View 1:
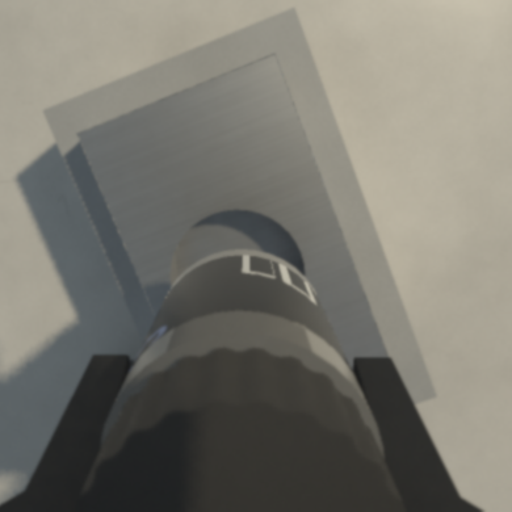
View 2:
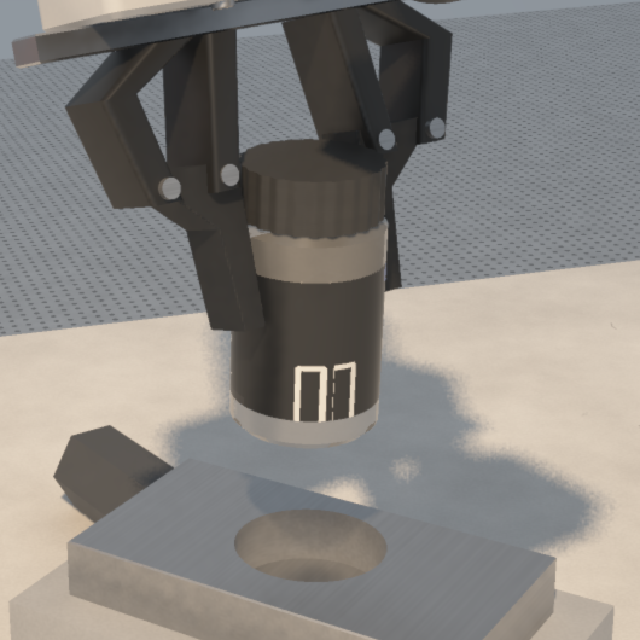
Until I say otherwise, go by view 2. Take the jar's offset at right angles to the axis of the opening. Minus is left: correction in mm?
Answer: 1.7 mm

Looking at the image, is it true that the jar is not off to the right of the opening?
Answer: Yes

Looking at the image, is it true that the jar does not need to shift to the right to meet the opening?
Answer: No

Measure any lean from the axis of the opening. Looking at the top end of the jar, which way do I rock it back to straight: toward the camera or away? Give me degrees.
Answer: Away from the camera, 2°

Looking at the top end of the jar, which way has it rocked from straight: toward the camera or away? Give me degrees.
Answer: Toward the camera, 2°

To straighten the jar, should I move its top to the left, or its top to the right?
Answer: Top to the left

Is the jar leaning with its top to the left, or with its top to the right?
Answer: Top to the right
